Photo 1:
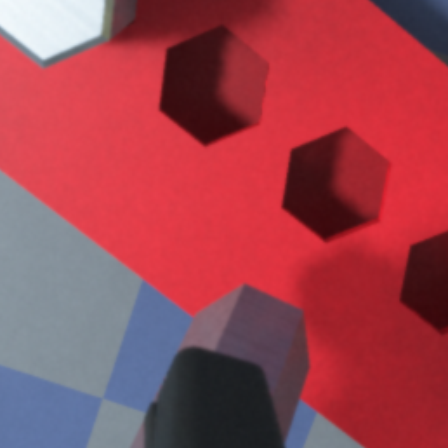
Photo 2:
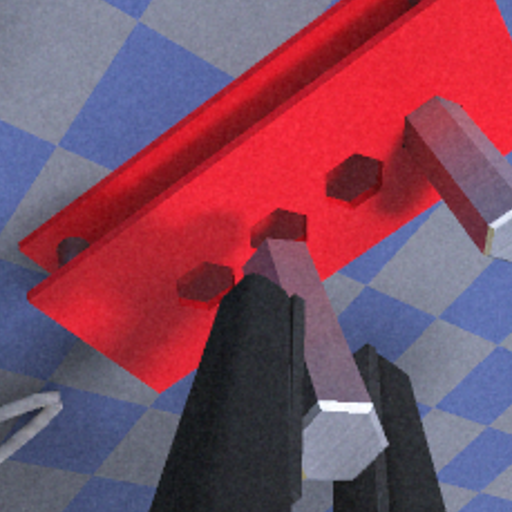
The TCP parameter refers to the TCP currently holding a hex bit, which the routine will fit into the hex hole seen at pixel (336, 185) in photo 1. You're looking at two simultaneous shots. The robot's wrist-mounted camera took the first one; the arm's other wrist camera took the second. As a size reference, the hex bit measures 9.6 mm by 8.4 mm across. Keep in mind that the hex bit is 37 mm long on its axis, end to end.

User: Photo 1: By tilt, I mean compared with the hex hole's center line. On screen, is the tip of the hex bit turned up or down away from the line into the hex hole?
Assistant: up
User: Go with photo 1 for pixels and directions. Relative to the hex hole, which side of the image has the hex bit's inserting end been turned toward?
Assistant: Right
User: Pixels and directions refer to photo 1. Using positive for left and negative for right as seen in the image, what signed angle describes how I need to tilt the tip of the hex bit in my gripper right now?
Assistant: 12.4°
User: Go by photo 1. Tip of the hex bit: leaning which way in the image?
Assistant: Right
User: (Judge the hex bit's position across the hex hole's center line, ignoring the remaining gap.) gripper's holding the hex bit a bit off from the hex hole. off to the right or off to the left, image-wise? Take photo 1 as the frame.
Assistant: to the left
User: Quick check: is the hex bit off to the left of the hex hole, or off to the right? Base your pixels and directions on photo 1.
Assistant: It's off to the left.
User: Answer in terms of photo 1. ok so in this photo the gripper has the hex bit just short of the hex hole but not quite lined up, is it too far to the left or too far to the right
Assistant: too far to the left
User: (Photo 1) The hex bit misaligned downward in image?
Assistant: Yes
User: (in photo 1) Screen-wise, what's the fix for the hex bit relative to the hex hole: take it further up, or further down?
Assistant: Take it further up on the screen.
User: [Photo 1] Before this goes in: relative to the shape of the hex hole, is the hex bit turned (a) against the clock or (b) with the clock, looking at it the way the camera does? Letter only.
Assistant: a
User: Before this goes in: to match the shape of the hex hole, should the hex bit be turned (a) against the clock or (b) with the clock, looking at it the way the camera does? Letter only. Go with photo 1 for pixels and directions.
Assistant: b
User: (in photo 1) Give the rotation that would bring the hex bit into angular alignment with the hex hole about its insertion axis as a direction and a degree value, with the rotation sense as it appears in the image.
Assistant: clockwise 15.1 deg
